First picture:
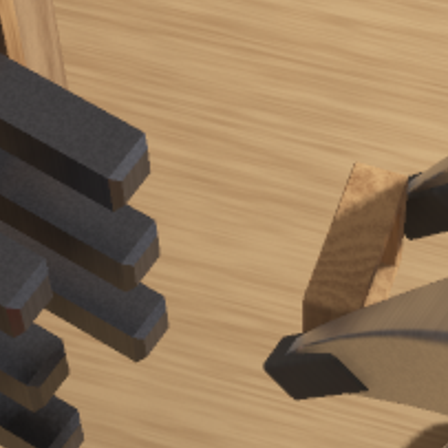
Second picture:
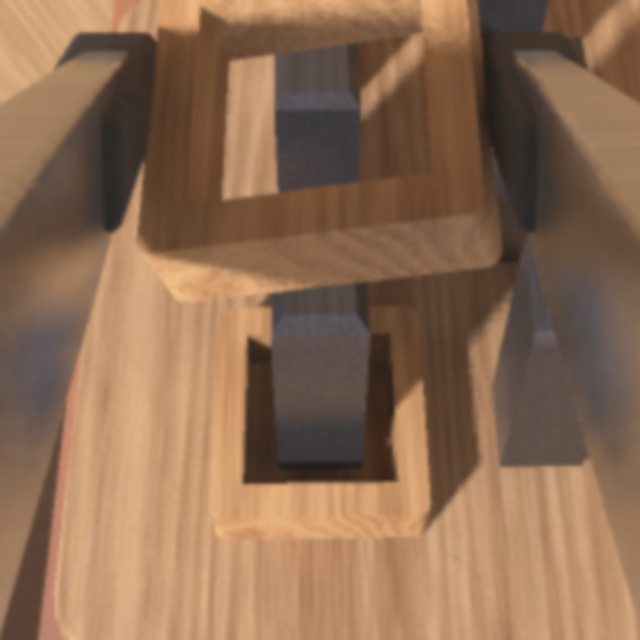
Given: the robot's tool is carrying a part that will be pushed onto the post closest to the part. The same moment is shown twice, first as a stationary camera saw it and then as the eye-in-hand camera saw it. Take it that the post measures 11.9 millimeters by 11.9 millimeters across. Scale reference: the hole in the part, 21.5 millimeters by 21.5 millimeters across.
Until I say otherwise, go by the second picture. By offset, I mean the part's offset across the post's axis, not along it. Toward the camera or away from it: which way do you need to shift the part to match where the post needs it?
Away
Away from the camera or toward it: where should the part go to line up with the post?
Away from it
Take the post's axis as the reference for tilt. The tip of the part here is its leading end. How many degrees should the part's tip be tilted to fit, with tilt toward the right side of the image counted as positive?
-14°
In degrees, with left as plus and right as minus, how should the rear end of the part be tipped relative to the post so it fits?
-14°
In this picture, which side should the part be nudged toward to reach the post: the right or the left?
It should be nudged toward the left.
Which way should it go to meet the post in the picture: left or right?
Left
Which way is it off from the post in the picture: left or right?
Right
